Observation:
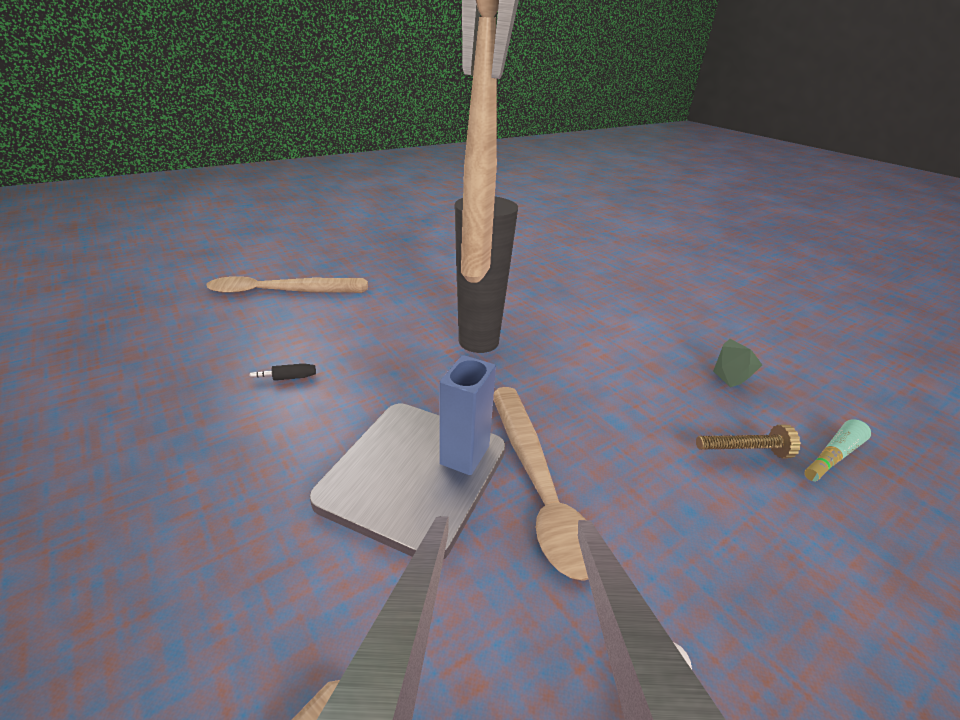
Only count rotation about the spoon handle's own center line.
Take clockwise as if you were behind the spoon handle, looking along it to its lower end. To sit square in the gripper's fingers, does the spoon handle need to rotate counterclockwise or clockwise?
counterclockwise
